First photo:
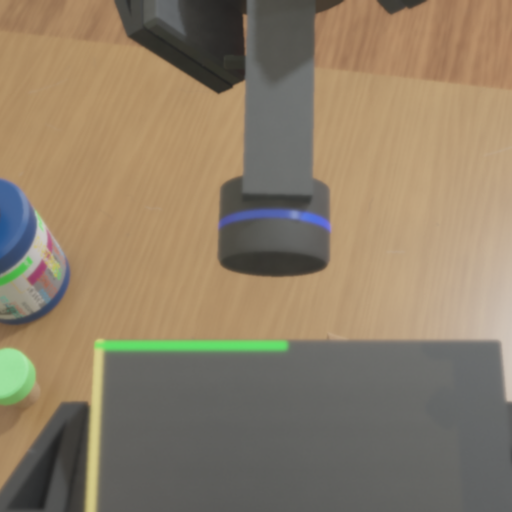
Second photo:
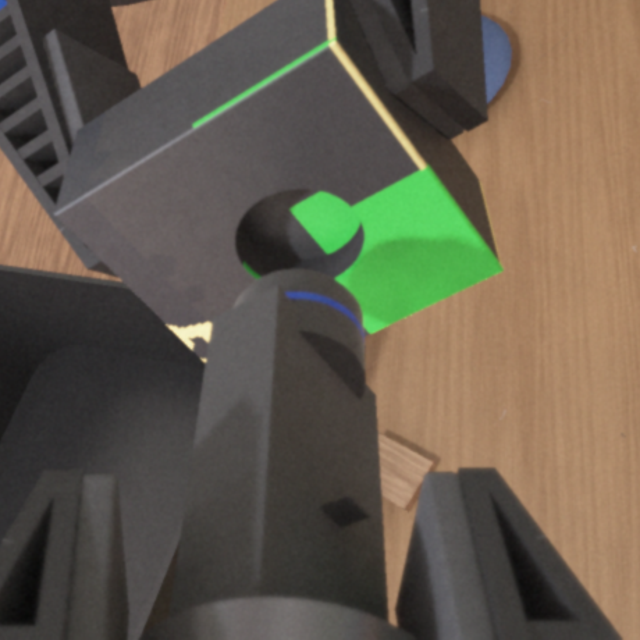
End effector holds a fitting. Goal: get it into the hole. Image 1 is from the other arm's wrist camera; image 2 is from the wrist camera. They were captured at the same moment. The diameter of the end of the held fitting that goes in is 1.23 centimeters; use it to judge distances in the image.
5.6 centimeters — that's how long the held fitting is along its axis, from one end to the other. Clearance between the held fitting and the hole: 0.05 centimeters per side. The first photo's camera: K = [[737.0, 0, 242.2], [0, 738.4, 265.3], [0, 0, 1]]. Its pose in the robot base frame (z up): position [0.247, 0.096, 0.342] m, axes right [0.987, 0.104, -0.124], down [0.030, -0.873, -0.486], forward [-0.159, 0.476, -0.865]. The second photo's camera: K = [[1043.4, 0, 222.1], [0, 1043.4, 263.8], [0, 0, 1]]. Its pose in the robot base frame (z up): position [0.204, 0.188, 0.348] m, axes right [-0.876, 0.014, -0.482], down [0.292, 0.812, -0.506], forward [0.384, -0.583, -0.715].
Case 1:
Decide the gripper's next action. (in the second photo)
It's lined up and straight, so push it straight in.
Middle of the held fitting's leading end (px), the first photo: (273, 264)
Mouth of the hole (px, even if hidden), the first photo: (270, 365)
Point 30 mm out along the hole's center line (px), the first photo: (267, 105)
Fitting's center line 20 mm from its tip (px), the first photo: (276, 96)
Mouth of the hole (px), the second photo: (300, 242)
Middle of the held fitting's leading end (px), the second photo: (297, 316)
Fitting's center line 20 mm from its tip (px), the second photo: (291, 487)
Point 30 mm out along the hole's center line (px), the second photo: (304, 475)
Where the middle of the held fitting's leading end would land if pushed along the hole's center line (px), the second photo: (296, 244)
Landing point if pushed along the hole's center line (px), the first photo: (274, 365)
